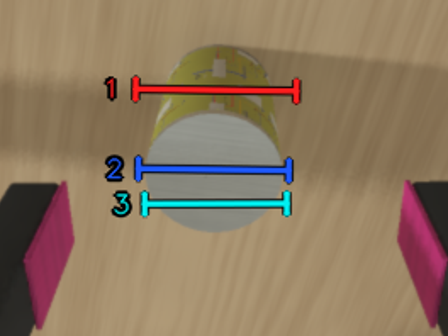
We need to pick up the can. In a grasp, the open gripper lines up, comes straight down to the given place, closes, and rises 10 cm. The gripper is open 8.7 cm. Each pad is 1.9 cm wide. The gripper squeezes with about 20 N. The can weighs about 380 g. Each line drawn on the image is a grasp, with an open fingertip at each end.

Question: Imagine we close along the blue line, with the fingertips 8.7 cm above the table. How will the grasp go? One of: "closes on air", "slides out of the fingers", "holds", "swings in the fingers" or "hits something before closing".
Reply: holds
